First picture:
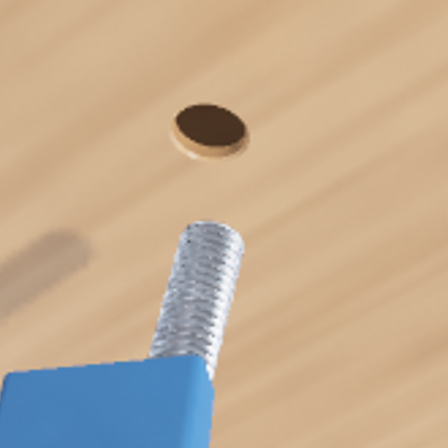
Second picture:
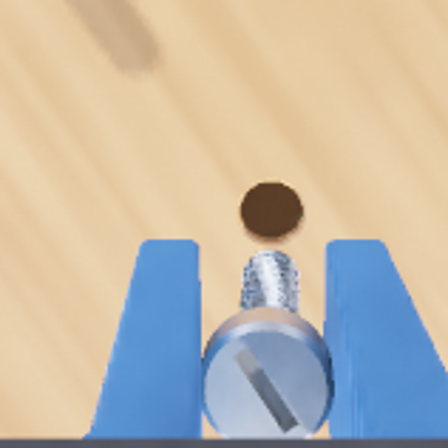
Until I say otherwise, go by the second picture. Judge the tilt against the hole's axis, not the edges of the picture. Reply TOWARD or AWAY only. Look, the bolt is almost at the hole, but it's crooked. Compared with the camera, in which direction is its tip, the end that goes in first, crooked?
AWAY

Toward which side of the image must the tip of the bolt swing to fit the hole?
Left

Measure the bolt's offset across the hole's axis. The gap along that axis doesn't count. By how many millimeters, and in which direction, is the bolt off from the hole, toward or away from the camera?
2 mm away from the camera

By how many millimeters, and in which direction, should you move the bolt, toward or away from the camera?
2 mm toward the camera
